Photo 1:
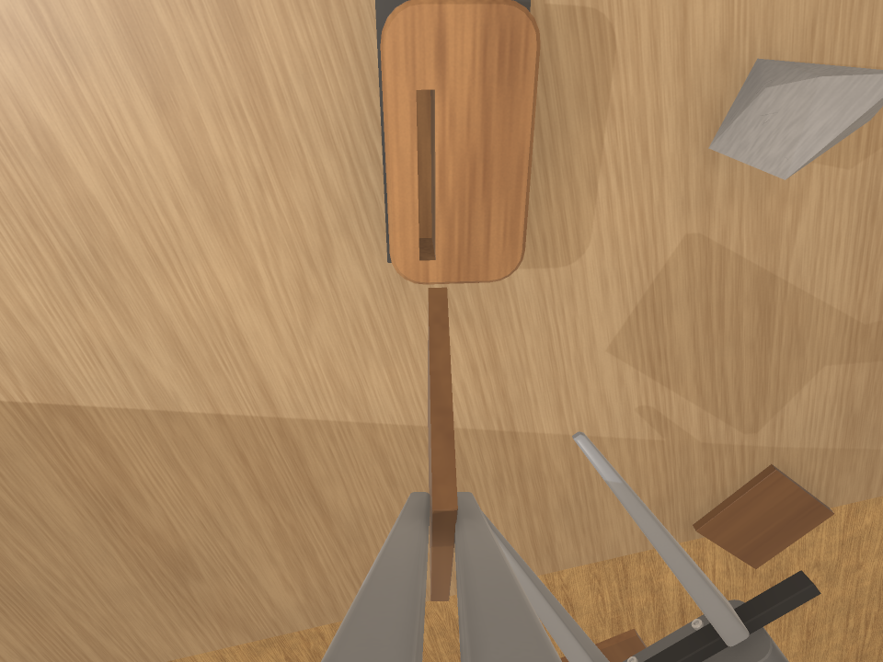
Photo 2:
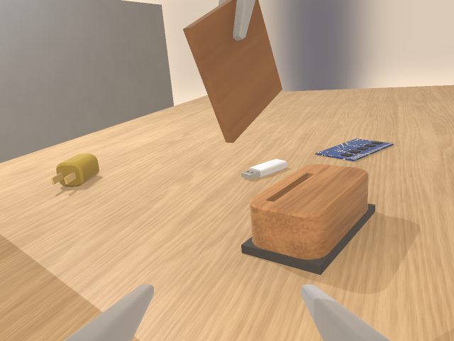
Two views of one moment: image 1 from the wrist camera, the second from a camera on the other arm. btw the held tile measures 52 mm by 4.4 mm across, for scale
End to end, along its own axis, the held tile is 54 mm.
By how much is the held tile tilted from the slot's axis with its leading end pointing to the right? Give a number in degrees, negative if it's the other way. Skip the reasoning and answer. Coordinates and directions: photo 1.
5

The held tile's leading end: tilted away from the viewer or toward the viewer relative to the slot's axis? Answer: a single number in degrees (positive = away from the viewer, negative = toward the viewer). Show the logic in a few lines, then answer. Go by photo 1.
If it were straight, the held tile would be seen about 32° from end-on
It's seen about 52° from end-on
Its rear end leans 52 - 32 = 20° away from the viewer, so its leading end points toward the viewer
So: -20

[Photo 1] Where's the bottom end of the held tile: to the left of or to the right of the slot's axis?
Left

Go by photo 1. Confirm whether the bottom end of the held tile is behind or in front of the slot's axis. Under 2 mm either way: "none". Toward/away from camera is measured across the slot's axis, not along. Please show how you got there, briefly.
Photo 1: leading end at (436, 356), slot at (426, 181)
Photo 2: leading end at (256, 114), slot at (291, 186)
Let g be the gap along the axis, d the offset away from photo 1's camera, and s the offset to the right in photo 1
s ≈ -5.1 mm
In photo 1 it looks 44.6 mm out along the axis: 0.26 g + 0.96 d + 0.05 s = 44.6
In photo 2 it looks 36.6 mm out along the axis: 0.94 g - 0.32 d - 0.12 s = 36.6
Solving: g = 49.6 mm, d = 33.3 mm
So: Behind
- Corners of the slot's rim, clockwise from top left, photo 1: (416, 89), (435, 89), (435, 260), (419, 260)
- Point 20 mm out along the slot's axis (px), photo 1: (430, 199)
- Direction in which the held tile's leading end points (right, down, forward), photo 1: [-0.03, -0.76, 0.65]
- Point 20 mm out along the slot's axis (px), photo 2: (290, 154)
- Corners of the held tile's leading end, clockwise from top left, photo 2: (275, 89), (282, 89), (233, 143), (226, 142)
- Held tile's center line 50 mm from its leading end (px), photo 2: (224, 14)
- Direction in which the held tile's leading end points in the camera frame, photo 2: [0.32, 0.79, 0.52]
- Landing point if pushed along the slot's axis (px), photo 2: (261, 205)
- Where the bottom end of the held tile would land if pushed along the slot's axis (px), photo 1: (426, 280)

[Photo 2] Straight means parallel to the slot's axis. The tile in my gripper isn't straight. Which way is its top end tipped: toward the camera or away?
Toward the camera.
